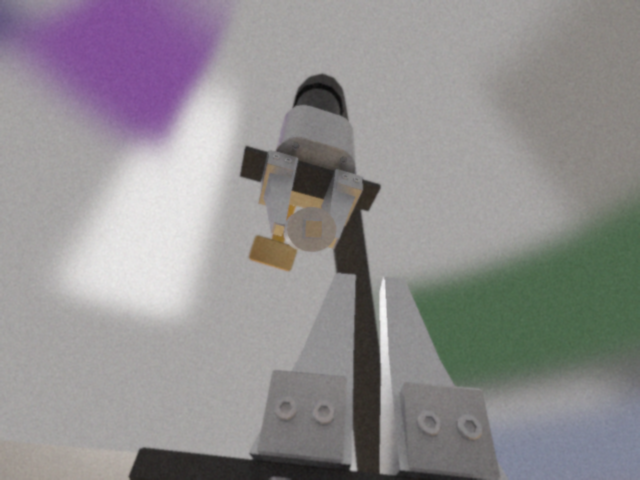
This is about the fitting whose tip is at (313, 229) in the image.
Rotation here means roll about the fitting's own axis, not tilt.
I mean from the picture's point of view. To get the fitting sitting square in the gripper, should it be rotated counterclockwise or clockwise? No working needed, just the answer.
Clockwise
